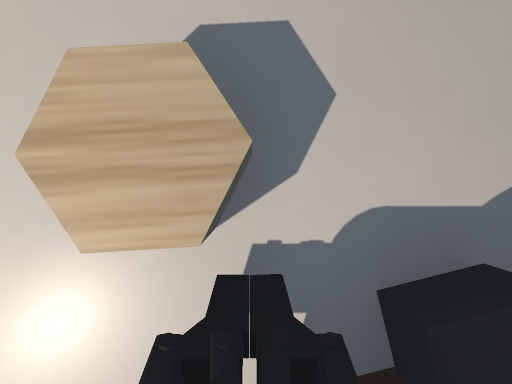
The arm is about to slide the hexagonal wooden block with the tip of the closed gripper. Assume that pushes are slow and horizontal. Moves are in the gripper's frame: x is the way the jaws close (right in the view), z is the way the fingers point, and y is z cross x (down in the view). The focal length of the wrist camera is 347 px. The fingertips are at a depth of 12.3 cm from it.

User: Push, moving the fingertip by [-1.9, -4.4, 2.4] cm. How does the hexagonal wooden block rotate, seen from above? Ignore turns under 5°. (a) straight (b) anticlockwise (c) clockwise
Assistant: b
